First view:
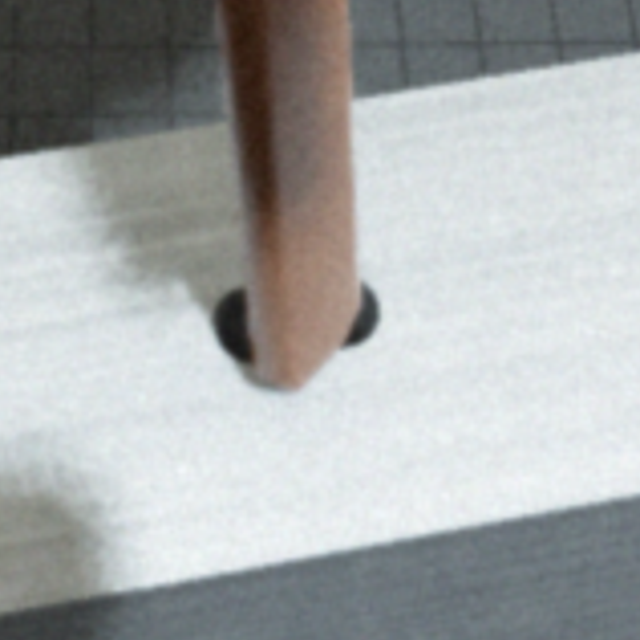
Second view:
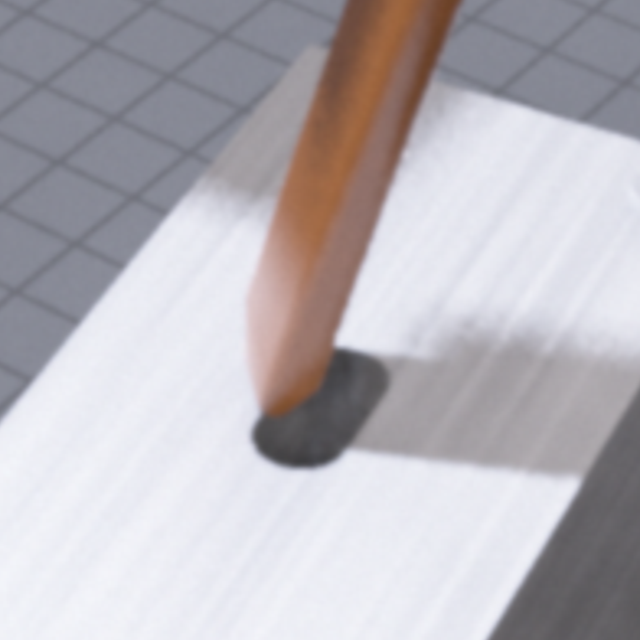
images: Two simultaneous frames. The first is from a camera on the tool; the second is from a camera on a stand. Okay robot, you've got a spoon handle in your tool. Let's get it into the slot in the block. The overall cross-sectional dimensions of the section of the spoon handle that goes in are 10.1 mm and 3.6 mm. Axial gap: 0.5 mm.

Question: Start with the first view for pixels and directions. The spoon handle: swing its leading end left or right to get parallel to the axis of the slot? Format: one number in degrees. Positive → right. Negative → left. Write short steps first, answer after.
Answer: Leading end at (309,362)
30 mm back along its center line: (289,84)
If it were straight, that would be at (341,160)
The difference has a component of 63.3 px left
At about 16.37 px/mm, that's 63.3 / 16.37 = 3.9 mm
Its upper end leans asin(3.9 / 30) = 7° that way, so its leading end points right
So: -7

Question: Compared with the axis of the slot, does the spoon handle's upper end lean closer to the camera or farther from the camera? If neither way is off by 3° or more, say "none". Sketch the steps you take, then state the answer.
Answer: If it were straight, the spoon handle would be seen about 24° from end-on
It's seen about 34° from end-on
Its upper end leans 34 - 24 = 10° farther from the camera, so its leading end points closer to the camera
So: Farther

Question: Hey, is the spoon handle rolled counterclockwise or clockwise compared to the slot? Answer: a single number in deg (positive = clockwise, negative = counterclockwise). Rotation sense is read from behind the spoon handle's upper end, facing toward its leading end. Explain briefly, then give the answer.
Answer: Across its leading end, its midline runs from (297,354) to (321,370)
Matched to the slot, that would run from (305,349) to (313,374)
So it's rolled about 37° counterclockwise
So: -37

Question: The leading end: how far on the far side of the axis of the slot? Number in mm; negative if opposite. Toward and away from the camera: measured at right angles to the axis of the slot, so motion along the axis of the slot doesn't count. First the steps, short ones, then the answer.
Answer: The first view: leading end at (309,362), slot at (296,317)
The second view: leading end at (266,382), slot at (320,407)
Let g be the gap along the axis, d the offset away from the first view's camera, and s the offset to the right in the first view
s ≈ 1.4 mm
In the first view it looks -3.0 mm out along the axis: 0.42 g + 0.91 d - 0.01 s = -3.0
In the second view it looks 1.3 mm out along the axis: 0.76 g - 0.44 d - 0.48 s = 1.3
Solving: g = 0.5 mm, d = -3.5 mm
So: -3.5

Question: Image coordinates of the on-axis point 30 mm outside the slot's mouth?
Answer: (324,111)

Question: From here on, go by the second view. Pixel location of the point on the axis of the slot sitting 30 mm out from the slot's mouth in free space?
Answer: (349,14)

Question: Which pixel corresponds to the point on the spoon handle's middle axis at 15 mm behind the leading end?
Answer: (329,206)

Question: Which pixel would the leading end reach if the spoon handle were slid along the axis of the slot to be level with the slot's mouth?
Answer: (266,389)

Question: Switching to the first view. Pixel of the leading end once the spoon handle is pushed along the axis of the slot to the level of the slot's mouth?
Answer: (309,365)

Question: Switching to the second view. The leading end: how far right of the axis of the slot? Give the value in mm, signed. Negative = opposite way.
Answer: -3.5

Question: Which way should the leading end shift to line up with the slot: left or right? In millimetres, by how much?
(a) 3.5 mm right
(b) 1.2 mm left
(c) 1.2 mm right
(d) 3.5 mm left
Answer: a
